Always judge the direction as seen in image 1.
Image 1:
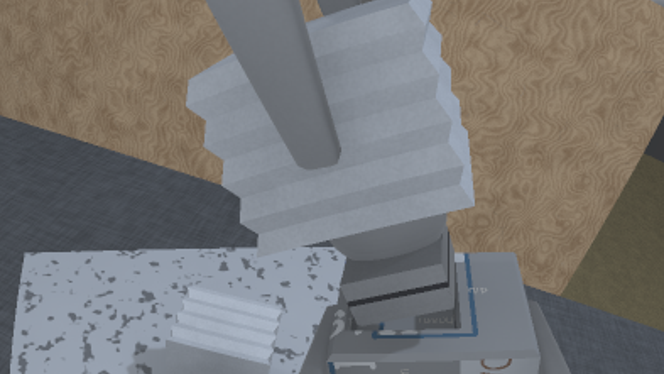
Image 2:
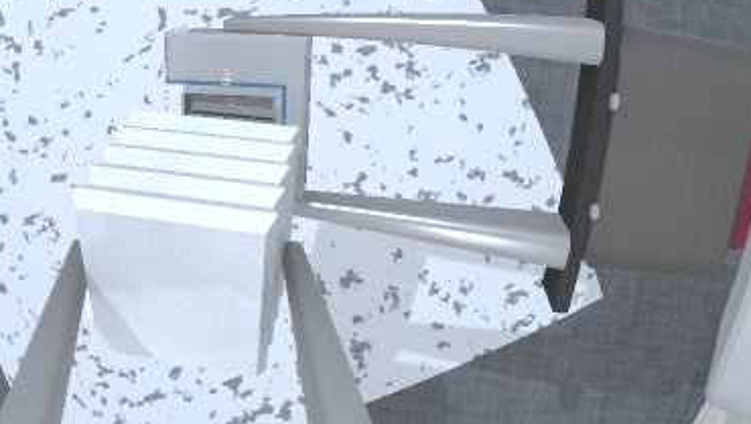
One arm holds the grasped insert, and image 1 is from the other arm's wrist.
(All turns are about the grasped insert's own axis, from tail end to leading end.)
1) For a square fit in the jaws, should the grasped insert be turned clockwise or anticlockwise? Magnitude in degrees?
clockwise, 2.4 degrees
